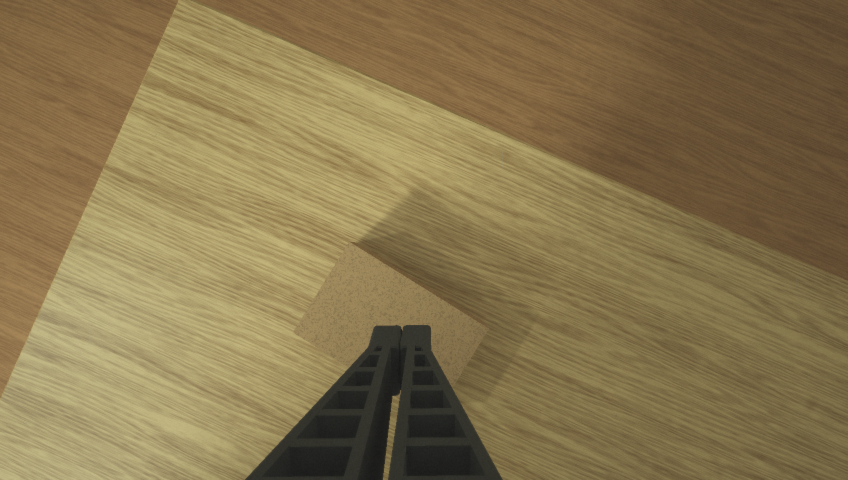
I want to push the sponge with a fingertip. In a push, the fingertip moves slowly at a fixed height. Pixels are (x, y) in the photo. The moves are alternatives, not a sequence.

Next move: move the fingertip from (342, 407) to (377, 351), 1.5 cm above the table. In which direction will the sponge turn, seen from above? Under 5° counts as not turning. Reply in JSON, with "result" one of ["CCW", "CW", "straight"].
{"result": "straight"}

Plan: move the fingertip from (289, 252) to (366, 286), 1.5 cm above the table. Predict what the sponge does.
It slides, and turns clockwise by about 10° (seen from above).

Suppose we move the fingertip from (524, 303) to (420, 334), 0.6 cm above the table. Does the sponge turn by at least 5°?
Yes.

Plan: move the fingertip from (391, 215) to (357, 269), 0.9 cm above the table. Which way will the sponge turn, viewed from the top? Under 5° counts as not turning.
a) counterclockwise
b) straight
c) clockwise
a

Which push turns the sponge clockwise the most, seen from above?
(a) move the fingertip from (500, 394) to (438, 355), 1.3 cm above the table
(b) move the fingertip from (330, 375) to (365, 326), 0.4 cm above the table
(b)

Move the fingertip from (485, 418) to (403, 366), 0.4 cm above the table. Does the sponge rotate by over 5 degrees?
Yes

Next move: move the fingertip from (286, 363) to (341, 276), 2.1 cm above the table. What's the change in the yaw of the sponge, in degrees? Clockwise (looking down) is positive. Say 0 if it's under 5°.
38
